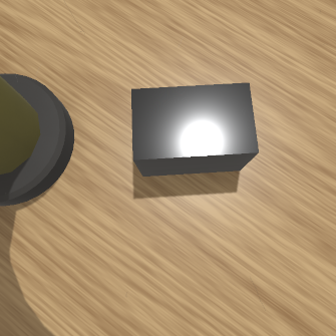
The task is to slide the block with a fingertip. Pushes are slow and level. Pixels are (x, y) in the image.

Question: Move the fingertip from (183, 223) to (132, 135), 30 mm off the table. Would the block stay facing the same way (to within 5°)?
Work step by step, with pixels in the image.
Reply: In the image, it goes mostly up.
The center of mass is at (191, 134).
The push's line passes left of the center of mass.
Pushing up, left of the center of mass, turns it clockwise.
Answer: No.
